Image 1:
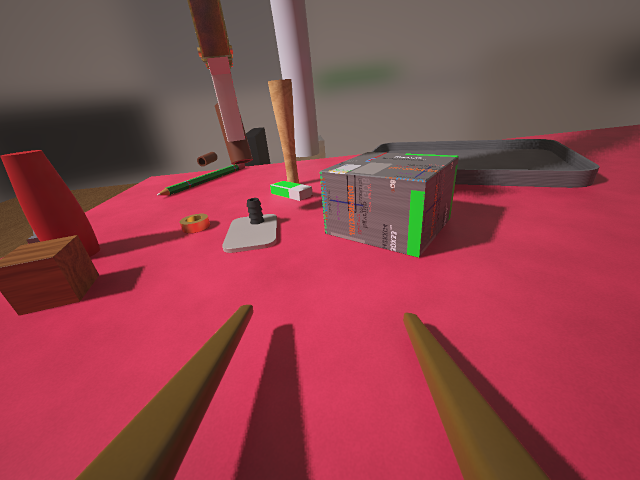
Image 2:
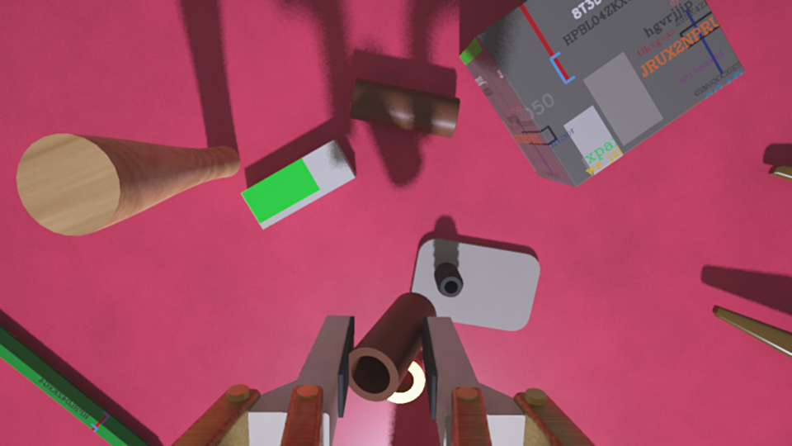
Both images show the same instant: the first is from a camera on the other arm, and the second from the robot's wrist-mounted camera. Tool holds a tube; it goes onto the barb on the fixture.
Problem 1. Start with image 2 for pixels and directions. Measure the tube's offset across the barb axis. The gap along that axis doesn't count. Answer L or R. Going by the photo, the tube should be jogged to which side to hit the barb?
R

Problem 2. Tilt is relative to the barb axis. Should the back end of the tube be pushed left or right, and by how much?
Right, 20°
